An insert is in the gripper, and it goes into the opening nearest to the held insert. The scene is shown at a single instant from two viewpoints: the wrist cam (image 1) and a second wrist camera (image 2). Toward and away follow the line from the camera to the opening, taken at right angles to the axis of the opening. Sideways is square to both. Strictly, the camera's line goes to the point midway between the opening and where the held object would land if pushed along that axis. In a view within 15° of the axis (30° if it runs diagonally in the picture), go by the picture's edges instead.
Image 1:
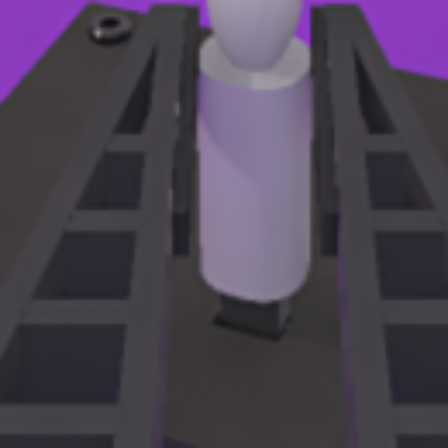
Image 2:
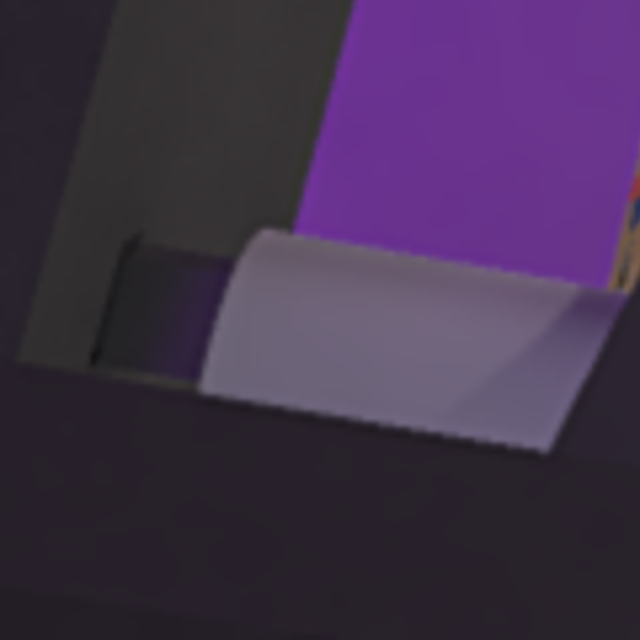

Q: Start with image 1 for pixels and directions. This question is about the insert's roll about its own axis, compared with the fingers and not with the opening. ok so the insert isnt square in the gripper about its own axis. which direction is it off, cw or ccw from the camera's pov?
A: cw
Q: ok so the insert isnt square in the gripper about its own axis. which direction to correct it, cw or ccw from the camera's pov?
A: ccw
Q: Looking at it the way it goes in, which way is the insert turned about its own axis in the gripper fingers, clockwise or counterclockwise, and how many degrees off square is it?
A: 20.9° clockwise
